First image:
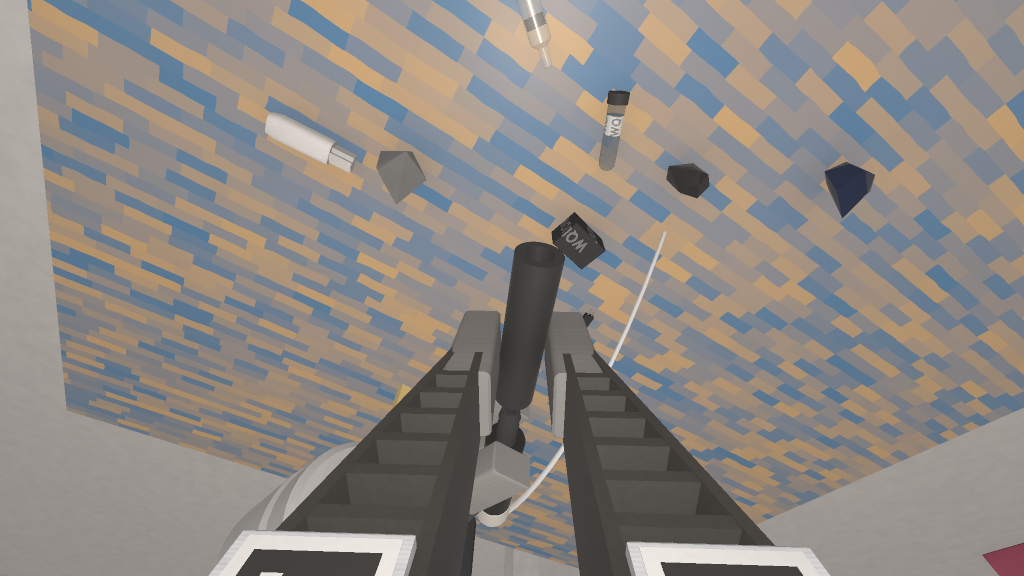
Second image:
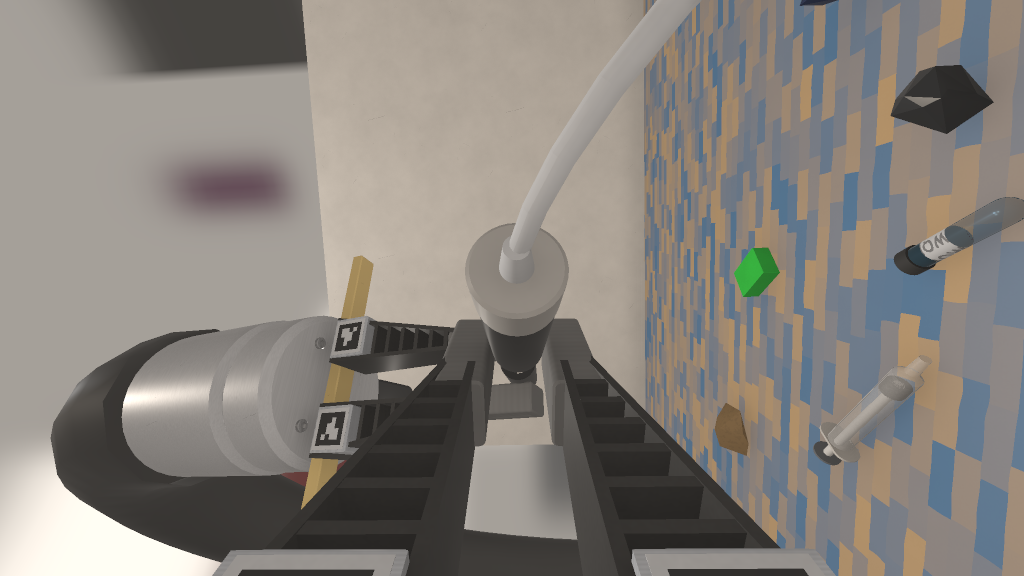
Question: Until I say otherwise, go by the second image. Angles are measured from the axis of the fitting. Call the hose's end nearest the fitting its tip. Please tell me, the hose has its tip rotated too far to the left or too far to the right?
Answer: Too far to the left.

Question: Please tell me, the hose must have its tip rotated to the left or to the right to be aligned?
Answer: To the right.

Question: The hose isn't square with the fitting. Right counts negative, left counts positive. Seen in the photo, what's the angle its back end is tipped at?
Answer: -3°
